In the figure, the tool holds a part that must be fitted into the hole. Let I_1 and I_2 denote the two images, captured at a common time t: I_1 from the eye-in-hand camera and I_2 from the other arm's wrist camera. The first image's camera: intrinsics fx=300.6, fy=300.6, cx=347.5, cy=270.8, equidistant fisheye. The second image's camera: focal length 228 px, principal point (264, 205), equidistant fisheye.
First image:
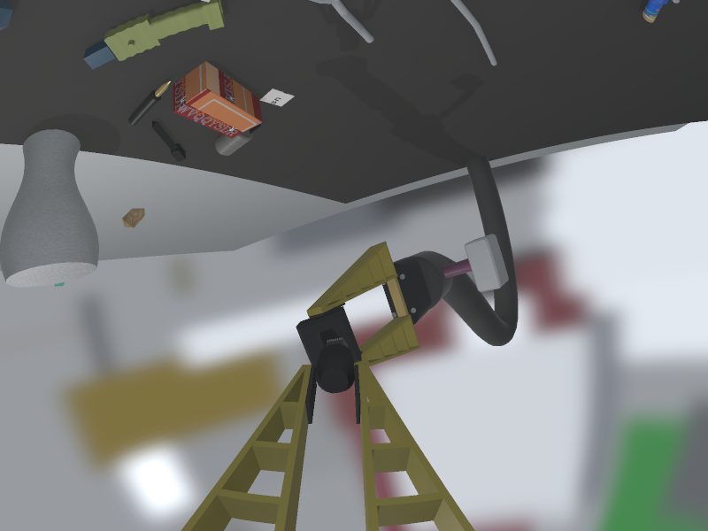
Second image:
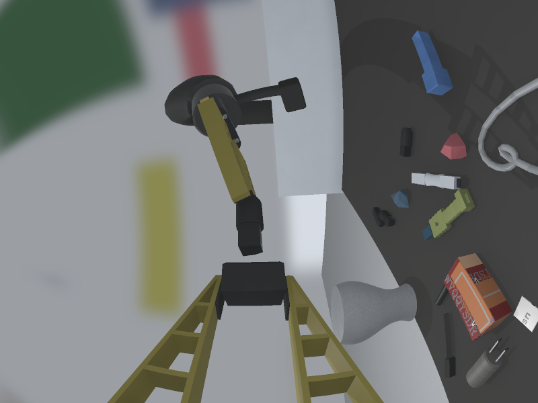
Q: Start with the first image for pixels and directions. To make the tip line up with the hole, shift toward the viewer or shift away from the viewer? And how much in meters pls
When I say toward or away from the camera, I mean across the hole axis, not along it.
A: Toward, 0.0003 m
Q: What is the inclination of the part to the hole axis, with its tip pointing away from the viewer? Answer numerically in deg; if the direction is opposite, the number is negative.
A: -2
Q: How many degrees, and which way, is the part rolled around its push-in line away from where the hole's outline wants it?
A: 9° clockwise.
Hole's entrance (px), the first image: (328, 341)
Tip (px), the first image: (337, 349)
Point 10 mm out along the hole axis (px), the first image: (327, 346)
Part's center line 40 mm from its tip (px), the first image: (334, 378)
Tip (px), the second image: (251, 250)
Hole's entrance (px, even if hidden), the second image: (257, 270)
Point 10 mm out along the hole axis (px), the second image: (256, 256)
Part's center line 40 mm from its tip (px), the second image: (248, 201)
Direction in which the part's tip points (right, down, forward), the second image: [0.08, 0.76, -0.64]
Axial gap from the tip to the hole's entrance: 0.0118 m
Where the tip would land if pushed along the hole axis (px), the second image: (251, 267)
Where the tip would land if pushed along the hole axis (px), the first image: (338, 343)
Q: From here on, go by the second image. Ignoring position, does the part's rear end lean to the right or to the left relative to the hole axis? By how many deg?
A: Left, 2°
